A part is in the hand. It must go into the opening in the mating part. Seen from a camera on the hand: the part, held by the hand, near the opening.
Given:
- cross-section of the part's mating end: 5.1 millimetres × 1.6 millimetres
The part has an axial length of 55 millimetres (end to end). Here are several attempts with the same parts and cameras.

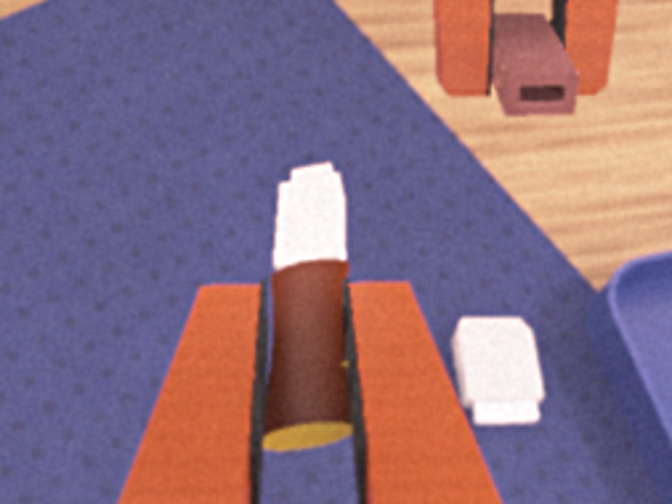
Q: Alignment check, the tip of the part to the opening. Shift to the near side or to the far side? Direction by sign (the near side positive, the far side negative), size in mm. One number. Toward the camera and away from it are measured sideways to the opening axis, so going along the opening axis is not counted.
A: 1.6
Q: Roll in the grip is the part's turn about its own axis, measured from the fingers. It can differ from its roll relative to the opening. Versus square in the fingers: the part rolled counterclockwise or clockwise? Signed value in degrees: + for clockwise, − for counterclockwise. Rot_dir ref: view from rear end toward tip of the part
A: -12
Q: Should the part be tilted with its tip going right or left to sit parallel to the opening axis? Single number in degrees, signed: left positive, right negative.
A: 2
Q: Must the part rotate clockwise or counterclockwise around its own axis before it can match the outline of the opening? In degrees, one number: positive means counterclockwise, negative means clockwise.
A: -12
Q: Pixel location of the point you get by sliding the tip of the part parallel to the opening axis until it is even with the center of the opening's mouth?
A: (312, 165)
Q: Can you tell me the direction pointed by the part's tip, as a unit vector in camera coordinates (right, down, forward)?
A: [0.00, -0.58, 0.82]

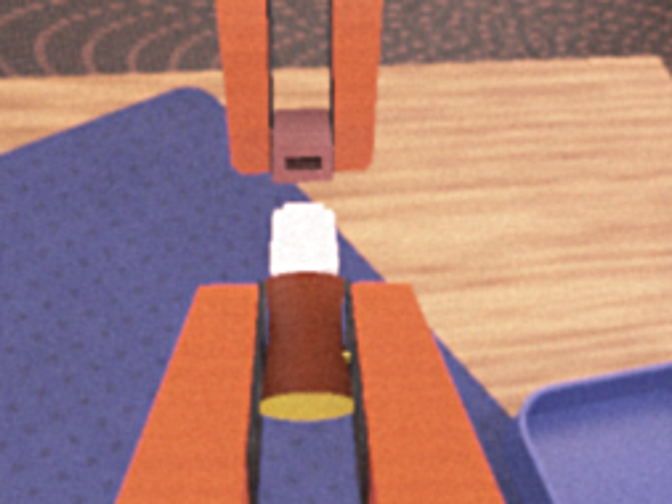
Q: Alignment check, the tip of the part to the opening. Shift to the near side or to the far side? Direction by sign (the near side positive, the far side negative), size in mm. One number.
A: 0.0
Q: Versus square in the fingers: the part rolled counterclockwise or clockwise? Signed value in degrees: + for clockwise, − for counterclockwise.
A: 0
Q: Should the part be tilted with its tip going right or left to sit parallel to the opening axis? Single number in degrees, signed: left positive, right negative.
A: 0
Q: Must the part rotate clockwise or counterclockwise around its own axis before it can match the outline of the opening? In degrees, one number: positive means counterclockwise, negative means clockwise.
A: 0
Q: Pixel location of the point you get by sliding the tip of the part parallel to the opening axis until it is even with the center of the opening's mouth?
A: (302, 164)
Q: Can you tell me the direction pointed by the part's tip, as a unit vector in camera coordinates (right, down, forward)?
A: [-0.02, -0.44, 0.90]

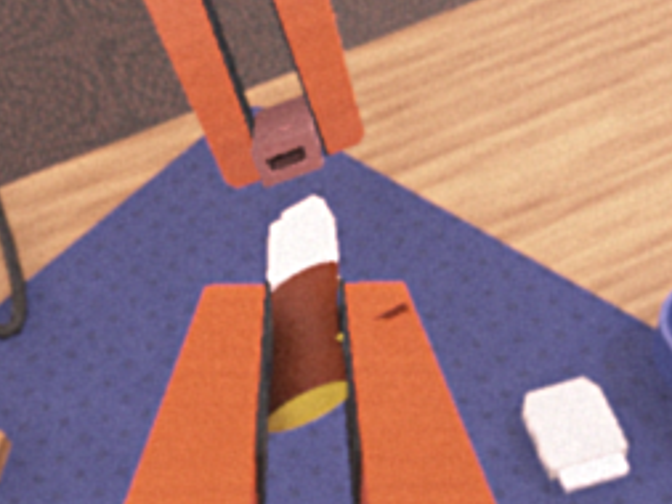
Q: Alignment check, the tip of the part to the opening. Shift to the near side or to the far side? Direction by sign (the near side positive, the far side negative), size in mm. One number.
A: 2.4
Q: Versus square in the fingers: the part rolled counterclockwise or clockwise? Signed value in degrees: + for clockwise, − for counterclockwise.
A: -30
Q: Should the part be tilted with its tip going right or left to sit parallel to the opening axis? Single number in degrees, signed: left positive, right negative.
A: 0
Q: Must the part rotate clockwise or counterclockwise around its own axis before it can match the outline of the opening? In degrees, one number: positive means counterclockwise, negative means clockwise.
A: -10
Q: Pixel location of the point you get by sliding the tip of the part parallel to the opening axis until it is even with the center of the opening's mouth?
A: (300, 176)
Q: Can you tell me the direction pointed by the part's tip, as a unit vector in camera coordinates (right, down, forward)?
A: [-0.03, -0.44, 0.90]

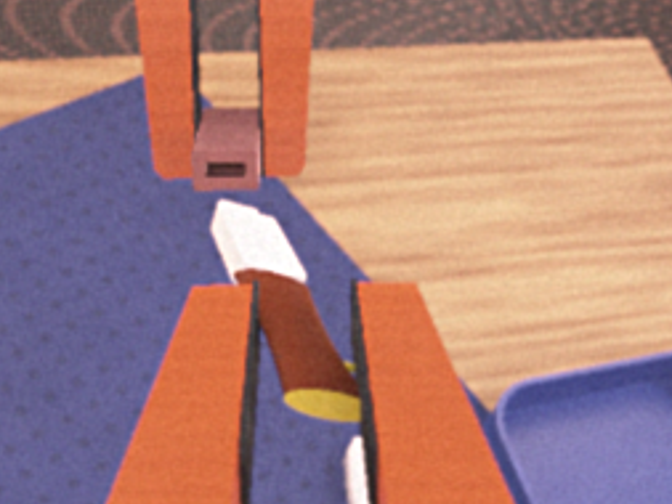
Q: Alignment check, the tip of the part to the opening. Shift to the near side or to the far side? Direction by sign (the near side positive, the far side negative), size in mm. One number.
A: 1.6
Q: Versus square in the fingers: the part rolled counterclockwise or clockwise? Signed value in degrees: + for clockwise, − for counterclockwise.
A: 20
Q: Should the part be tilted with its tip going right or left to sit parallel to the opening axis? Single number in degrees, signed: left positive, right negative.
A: -12
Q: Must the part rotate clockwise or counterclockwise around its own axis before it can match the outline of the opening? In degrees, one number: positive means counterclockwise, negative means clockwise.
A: 20
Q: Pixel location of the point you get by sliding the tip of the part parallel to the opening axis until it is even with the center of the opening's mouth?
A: (239, 184)
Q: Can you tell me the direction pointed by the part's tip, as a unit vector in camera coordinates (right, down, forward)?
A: [-0.23, -0.44, 0.87]

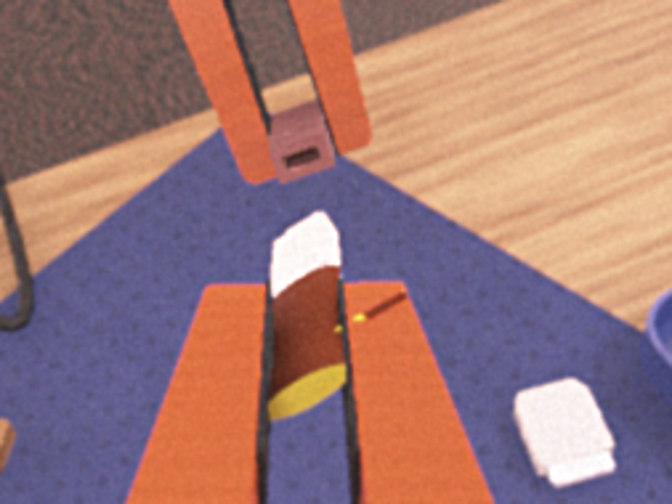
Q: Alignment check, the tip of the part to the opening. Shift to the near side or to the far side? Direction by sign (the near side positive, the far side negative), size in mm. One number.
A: 1.1
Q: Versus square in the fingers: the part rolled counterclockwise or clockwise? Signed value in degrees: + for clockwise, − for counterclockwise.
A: -31
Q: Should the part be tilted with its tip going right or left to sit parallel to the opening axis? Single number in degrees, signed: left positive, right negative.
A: 0
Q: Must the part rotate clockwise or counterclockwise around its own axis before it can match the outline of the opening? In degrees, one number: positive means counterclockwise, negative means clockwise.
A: -13
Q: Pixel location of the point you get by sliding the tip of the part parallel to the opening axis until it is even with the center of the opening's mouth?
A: (304, 165)
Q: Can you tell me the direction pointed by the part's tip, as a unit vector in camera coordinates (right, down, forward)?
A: [-0.02, -0.38, 0.93]

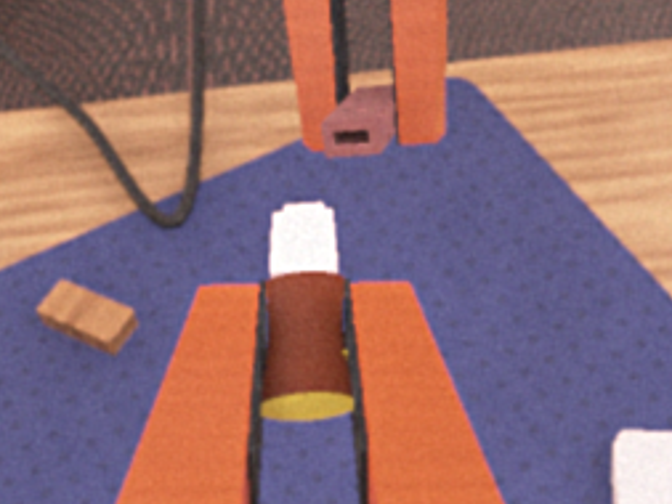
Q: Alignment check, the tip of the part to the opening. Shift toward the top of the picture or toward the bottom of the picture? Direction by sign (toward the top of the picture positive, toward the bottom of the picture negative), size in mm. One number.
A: 1.3
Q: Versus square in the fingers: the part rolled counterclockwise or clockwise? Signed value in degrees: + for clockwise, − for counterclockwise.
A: -4
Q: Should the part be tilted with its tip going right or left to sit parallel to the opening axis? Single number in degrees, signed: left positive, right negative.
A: -16
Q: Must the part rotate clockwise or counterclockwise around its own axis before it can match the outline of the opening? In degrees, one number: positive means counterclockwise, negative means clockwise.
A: 4
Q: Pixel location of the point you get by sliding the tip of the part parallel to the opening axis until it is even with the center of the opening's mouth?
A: (355, 146)
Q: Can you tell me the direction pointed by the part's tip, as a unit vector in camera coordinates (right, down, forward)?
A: [-0.02, -0.44, 0.90]
